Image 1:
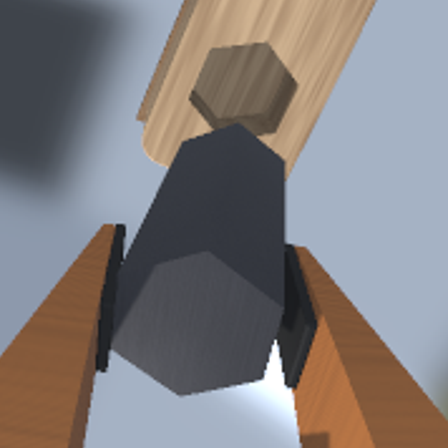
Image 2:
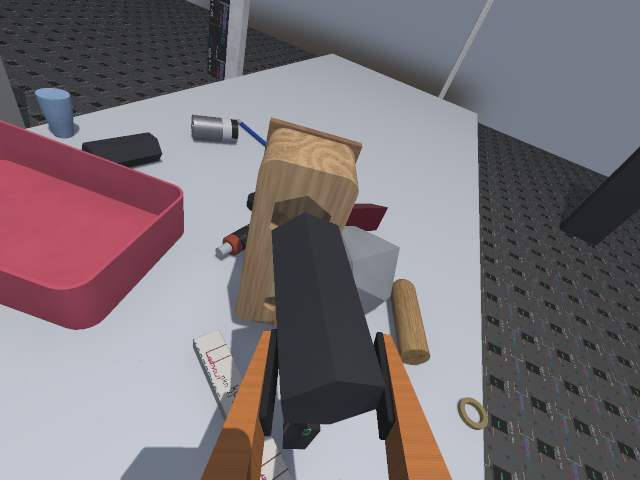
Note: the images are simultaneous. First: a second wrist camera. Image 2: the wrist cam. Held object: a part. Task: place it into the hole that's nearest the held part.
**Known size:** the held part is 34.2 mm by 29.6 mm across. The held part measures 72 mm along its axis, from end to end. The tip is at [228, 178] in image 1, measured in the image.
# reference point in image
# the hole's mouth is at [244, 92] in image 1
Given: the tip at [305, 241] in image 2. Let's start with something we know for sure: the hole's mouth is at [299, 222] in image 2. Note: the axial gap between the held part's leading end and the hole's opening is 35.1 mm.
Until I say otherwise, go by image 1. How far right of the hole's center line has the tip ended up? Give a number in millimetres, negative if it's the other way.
-11

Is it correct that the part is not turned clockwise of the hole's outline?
Yes

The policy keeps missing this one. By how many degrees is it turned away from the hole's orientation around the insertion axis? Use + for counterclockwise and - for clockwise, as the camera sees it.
14°

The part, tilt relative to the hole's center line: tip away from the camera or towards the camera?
away

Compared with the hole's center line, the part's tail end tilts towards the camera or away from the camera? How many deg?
towards, 5°

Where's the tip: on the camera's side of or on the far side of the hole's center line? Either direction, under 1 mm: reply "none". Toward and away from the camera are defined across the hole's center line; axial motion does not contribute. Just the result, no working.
far side

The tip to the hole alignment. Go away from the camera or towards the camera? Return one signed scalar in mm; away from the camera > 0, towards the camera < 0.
-13

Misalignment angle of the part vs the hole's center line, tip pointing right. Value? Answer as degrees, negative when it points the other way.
8

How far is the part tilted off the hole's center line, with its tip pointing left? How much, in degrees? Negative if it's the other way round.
-8
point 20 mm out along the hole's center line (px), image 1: [250, 112]
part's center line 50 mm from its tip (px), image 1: [207, 268]
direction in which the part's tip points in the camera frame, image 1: [0.16, -0.35, 0.92]
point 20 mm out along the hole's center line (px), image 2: [297, 245]
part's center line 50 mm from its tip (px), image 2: [321, 339]
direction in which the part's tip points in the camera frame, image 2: [-0.14, -0.69, 0.71]
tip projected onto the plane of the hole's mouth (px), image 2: [308, 199]
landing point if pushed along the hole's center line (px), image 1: [221, 133]

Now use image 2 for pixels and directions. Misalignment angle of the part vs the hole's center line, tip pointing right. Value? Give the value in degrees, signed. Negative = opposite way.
-10

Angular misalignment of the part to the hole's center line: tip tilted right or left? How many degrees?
left, 10°
